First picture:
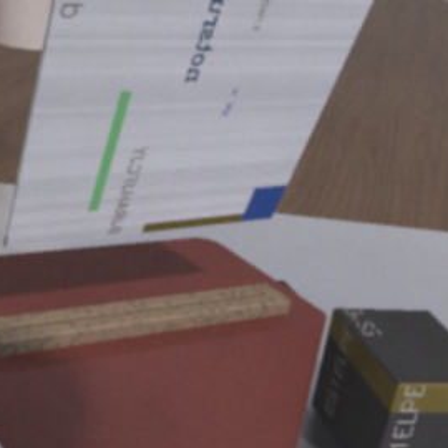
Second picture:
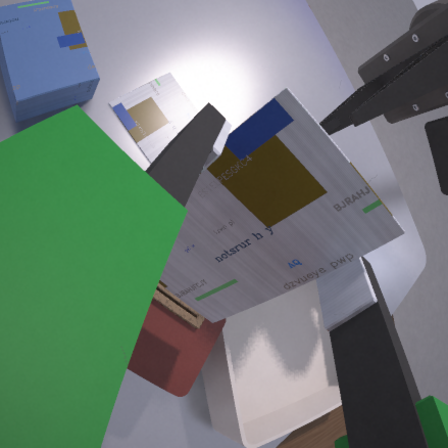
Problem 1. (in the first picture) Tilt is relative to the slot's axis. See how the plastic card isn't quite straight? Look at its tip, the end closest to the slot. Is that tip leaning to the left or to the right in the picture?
Left
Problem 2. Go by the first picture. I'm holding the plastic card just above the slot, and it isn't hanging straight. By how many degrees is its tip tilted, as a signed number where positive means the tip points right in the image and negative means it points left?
-10°
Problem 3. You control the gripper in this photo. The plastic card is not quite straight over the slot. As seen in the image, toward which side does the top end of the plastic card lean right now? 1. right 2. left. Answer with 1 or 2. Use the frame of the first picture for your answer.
1
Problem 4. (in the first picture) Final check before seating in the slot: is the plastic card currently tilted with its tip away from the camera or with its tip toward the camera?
It is tilted with its tip 19° away from the camera.
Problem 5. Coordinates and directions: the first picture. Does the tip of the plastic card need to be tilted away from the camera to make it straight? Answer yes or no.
no
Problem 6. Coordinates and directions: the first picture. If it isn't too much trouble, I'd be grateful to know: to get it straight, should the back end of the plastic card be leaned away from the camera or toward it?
Away
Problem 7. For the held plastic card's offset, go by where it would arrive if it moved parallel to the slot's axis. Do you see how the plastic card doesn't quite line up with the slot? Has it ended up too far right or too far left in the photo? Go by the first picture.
It's ended up too far left.
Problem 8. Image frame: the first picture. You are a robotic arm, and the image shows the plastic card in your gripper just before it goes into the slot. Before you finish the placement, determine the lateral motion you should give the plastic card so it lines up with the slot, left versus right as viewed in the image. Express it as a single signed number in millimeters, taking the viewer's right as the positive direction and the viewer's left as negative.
+1.7 mm
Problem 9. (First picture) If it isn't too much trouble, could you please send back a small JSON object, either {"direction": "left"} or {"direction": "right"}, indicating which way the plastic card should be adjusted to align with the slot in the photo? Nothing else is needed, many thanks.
{"direction": "right"}
